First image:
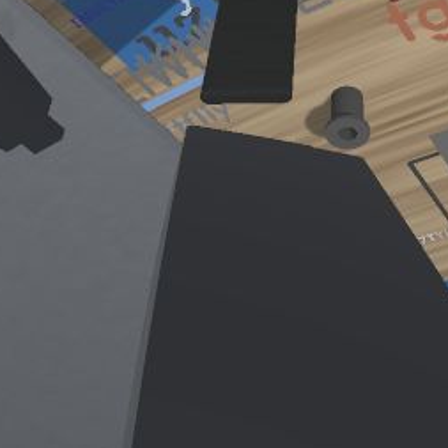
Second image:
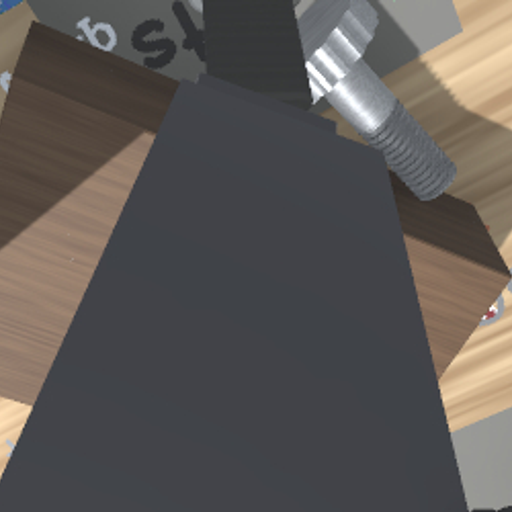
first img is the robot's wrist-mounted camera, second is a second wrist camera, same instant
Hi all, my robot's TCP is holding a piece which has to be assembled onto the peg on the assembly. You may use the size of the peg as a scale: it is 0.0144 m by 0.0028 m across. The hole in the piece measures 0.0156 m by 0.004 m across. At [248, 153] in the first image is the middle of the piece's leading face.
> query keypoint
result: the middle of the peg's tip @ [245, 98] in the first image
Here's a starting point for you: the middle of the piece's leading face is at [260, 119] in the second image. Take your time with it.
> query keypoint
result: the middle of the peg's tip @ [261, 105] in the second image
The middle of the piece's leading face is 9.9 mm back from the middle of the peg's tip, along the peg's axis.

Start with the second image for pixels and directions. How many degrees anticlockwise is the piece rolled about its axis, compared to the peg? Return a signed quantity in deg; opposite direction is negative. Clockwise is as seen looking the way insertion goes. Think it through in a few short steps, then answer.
Across its leading end, its midline runs from [191, 94] to [327, 143]
Matched to the peg, that would run from [187, 113] to [333, 124]
So it's rolled about 18° clockwise
So: -18
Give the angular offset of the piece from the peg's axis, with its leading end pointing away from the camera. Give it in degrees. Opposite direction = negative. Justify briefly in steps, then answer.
Leading end at [260, 119]
50 mm back along its center line: [216, 431]
If it were straight, that would be at [295, 393]
The difference has a component of 32.7 px further from the camera
At about 7.43 px/mm, that's 32.7 / 7.43 = 4.4 mm
Its rear end leans asin(4.4 / 50) = 5° that way, so its leading end points nearer to the camera
So: -5
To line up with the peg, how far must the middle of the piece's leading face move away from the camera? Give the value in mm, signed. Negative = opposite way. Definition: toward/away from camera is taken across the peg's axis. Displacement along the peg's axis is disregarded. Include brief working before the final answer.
The second image: leading end at [260, 119], peg at [261, 105]
The first image: leading end at [248, 153], peg at [245, 98]
Let g be the gap along the axis, d the offset away from the second image's camera, and s the offset to the right in the second image
s ≈ -0.3 mm
In the second image it looks 1.6 mm out along the axis: 0.47 g + 0.89 d = 1.6
In the first image it looks 8.2 mm out along the axis: 0.58 g - 0.77 d + 0.27 s = 8.2
Solving: g = 9.8 mm, d = -3.4 mm
So: 3.4
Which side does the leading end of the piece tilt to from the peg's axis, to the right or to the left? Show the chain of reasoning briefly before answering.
Leading end at [260, 119]
50 mm back along its center line: [216, 431]
If it were straight, that would be at [295, 393]
The difference has a component of 85.0 px to the left
At about 10.56 px/mm, that's 85.0 / 10.56 = 8.0 mm
Its rear end leans asin(8.0 / 50) = 9° that way, so its leading end points to the right
So: Right
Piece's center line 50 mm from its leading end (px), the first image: [283, 401]
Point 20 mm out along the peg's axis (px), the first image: [235, 180]
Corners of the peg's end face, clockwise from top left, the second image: [214, 100], [308, 99], [307, 109], [214, 110]
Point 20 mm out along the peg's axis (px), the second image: [271, 185]
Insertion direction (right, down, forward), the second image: [-0.01, -0.77, 0.64]
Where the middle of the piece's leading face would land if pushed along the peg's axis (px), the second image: [255, 81]
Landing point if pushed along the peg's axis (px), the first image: [252, 115]
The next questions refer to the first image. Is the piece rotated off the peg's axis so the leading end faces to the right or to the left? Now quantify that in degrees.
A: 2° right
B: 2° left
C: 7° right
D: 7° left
D
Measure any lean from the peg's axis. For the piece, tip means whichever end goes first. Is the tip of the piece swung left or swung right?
It's swung left.
